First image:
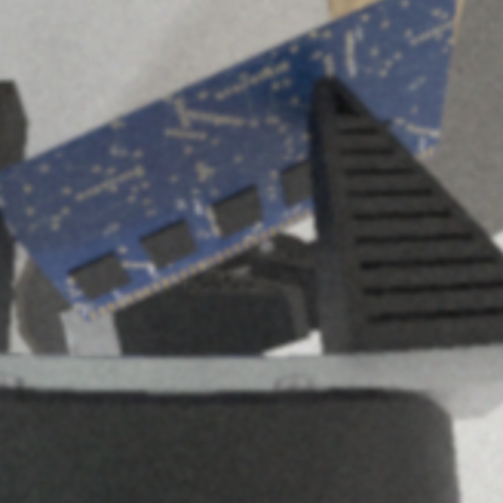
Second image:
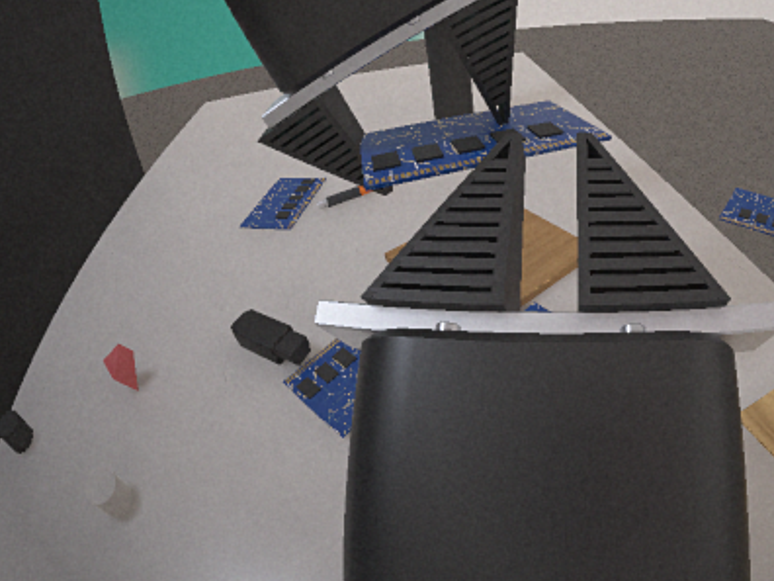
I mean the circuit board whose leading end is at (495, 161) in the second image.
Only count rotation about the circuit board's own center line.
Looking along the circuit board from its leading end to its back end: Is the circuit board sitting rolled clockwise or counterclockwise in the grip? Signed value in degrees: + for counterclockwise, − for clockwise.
-24
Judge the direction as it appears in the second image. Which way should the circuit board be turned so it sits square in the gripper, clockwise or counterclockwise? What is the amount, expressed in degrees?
Counterclockwise, 24°
